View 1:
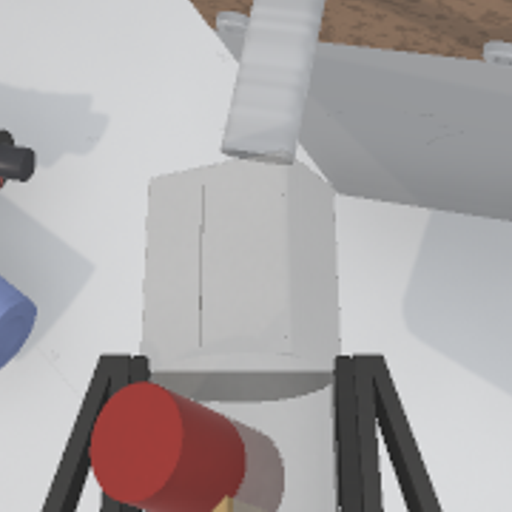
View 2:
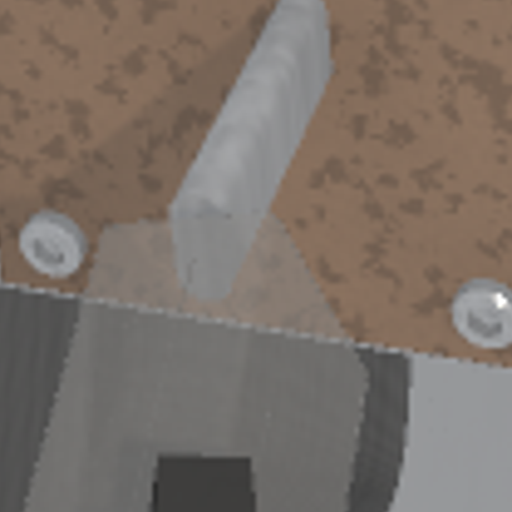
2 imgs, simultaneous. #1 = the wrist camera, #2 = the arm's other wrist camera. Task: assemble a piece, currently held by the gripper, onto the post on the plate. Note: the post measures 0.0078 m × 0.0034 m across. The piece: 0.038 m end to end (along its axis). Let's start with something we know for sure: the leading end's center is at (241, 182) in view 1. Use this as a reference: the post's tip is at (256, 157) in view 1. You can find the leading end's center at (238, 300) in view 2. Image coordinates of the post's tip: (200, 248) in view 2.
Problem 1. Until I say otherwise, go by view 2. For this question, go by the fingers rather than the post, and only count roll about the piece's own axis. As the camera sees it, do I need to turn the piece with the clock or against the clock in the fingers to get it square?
with
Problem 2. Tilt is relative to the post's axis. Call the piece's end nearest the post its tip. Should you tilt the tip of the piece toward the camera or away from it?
away
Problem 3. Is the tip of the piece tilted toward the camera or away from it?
toward
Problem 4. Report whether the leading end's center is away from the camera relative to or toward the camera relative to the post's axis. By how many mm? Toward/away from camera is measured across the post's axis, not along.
1.4 mm toward
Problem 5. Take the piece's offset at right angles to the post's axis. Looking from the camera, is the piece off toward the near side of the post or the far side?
Near side
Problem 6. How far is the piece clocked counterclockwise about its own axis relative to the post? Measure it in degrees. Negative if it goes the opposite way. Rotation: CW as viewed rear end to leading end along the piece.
14
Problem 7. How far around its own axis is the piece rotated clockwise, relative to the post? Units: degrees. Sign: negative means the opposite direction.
-14
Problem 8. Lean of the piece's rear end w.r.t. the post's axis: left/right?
right
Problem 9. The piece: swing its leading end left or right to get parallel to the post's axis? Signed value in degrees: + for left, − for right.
-11
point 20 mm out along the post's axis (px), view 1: (213, 366)
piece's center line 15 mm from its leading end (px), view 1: (241, 342)
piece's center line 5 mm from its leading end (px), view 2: (221, 376)
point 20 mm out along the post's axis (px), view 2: (75, 499)
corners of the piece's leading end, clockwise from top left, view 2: (100, 222), (276, 206), (373, 376), (203, 385)
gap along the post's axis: 3.5 mm
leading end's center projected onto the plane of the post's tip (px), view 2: (256, 260)
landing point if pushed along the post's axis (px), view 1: (249, 146)
